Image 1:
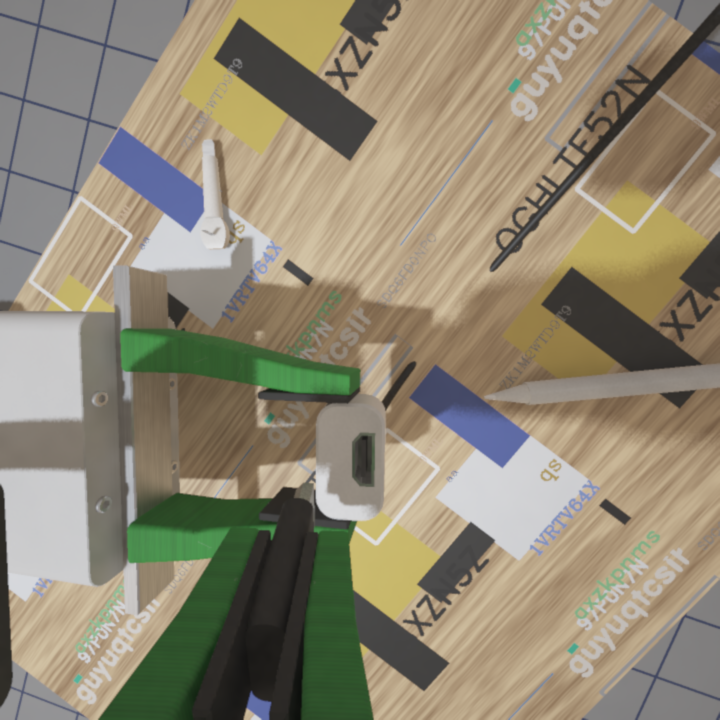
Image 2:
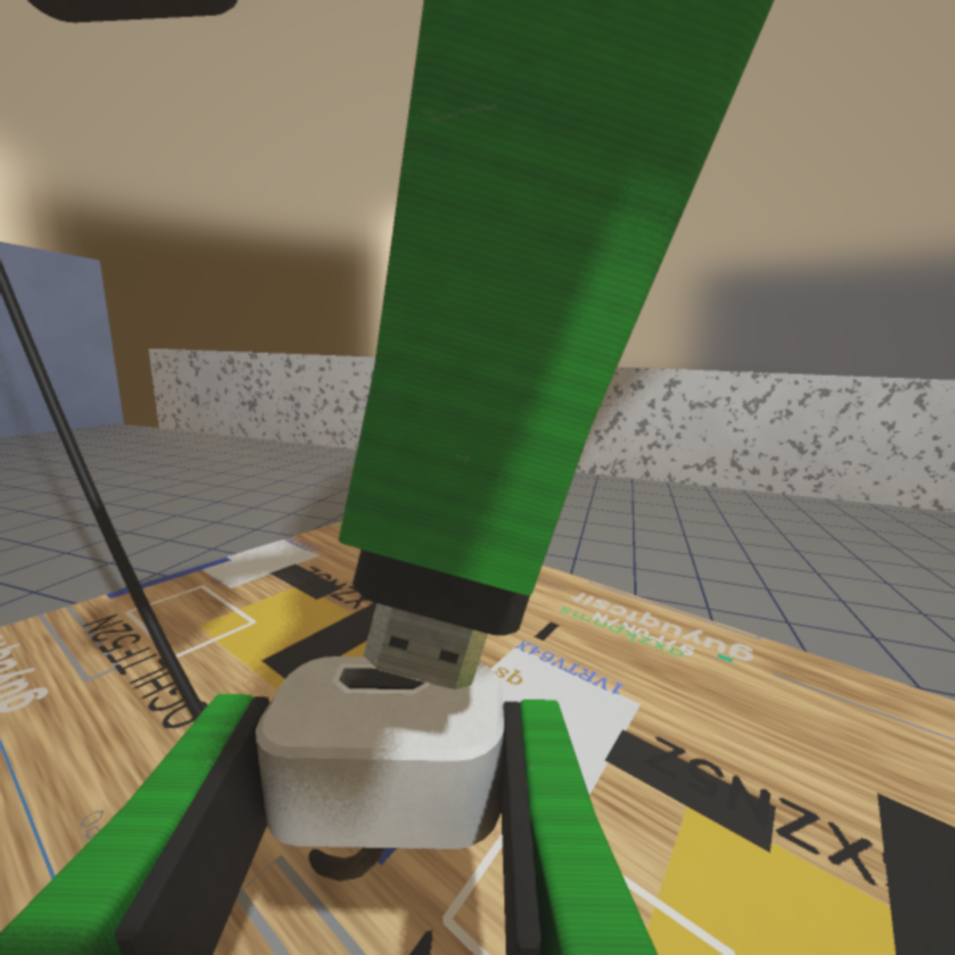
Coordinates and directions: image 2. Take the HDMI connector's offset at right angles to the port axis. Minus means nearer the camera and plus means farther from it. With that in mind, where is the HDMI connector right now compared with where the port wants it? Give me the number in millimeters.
-15.3 mm
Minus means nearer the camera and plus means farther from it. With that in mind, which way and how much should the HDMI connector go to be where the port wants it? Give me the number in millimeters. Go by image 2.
+15.3 mm
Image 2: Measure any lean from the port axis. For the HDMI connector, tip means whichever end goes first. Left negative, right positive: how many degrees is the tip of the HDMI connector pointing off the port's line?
-15°
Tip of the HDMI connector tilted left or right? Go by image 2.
Left
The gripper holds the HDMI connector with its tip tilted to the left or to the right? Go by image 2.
The tip is tilted to the left.
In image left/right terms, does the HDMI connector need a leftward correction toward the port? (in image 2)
Yes
